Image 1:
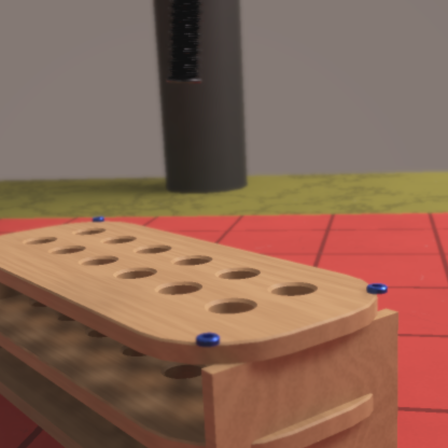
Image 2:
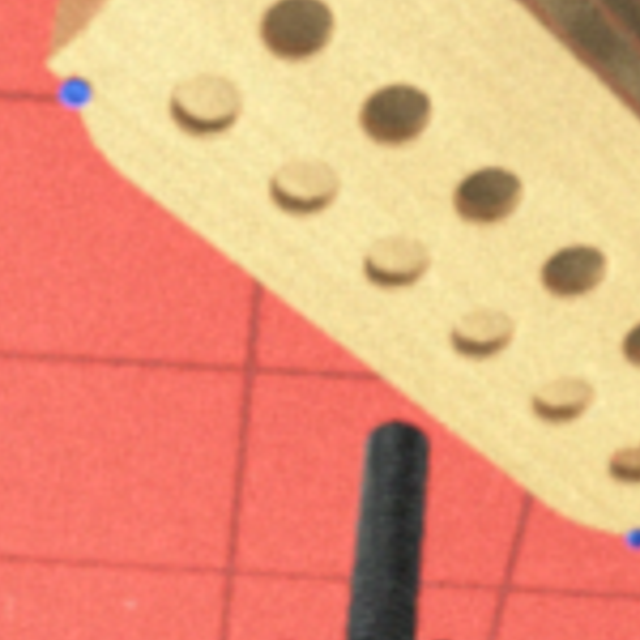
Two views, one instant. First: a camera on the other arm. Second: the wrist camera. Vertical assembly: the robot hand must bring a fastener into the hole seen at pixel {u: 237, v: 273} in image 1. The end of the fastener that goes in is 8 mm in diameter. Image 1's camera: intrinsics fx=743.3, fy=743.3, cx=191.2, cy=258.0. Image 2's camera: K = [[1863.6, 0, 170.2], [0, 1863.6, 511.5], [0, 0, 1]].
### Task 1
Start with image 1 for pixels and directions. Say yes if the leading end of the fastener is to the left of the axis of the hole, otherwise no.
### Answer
yes

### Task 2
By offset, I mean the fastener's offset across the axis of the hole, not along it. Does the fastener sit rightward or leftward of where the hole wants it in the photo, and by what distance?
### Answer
Leftward, 9.4 mm

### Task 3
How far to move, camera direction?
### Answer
6.0 mm toward the camera.

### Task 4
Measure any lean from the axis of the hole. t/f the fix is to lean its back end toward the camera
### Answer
false

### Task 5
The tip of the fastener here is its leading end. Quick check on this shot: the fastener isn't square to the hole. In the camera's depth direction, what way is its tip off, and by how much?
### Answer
Away from the camera, 3°

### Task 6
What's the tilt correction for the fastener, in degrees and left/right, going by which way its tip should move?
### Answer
5° right
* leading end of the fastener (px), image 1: [183, 82]
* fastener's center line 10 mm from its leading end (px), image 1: [185, 33]
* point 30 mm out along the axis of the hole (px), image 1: [231, 134]
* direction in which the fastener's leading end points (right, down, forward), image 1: [-0.03, 0.96, 0.28]
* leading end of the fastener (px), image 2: [398, 442]
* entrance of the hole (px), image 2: [307, 188]
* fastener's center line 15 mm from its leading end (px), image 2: [389, 535]
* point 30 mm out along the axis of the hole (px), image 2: [308, 345]
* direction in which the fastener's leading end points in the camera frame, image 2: [0.14, -0.70, 0.70]
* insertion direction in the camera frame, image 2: [0.05, -0.73, 0.68]
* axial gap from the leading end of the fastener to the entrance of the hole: 41.3 mm
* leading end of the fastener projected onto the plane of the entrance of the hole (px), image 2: [386, 216]
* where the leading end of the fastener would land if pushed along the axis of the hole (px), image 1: [195, 268]

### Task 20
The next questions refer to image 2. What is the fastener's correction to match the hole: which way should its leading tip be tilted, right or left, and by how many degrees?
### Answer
Left, 6 degrees
